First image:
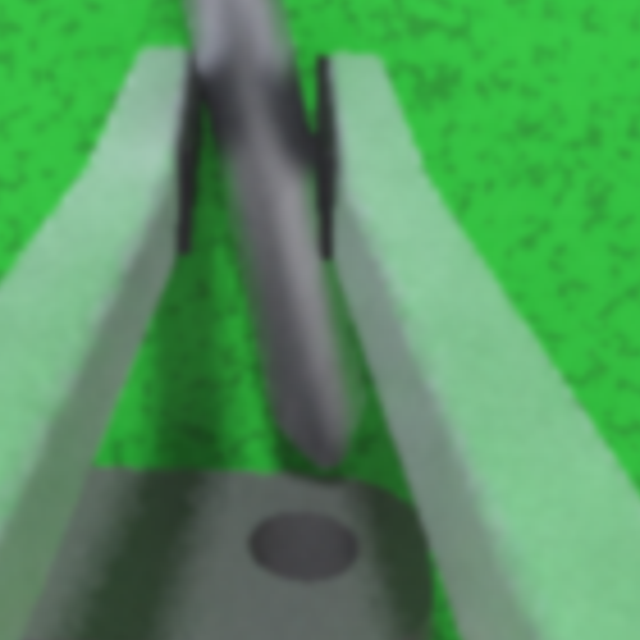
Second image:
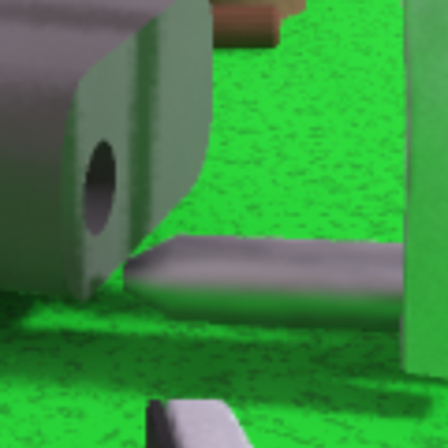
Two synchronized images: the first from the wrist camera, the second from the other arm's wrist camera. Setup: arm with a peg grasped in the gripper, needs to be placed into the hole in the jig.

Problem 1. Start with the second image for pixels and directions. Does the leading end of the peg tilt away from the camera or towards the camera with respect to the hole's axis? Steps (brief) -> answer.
If it were straight, the peg would be seen about 73° from end-on
It's seen about 84° from end-on
Its tail end leans 84 - 73 = 11° away from the camera, so its leading end points towards the camera
Answer: towards
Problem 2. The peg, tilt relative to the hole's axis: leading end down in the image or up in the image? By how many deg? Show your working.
Leading end at [124, 275]
20 mm back along its center line: [327, 284]
If it were straight, that would be at [321, 302]
The difference has a component of 17.4 px up in the image
At about 10.25 px/mm, that's 17.4 / 10.25 = 1.7 mm
Its tail end leans asin(1.7 / 20) = 5° that way, so its leading end points down in the image
Answer: down, 5°
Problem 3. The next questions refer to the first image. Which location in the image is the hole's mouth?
[303, 545]
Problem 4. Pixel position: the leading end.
[329, 457]
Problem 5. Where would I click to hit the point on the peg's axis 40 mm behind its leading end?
[245, 52]
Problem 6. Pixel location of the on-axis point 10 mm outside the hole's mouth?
[307, 441]
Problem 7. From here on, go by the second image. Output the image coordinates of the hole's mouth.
[100, 188]
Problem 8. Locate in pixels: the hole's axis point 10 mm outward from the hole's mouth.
[195, 199]
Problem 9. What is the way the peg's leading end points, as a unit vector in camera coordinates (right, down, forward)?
[-0.98, -0.02, 0.22]
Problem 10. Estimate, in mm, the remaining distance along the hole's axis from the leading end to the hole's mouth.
3.4 mm
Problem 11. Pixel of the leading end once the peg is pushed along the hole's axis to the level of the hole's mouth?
[92, 271]
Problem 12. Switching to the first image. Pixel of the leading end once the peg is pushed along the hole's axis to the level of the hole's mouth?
[328, 490]
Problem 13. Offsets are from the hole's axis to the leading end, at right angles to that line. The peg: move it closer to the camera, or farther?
Closer
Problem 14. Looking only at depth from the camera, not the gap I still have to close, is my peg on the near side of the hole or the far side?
It's on the far side.
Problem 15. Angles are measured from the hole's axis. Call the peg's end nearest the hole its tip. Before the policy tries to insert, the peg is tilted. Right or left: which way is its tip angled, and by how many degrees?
Right, 13 degrees
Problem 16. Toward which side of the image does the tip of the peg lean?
Right
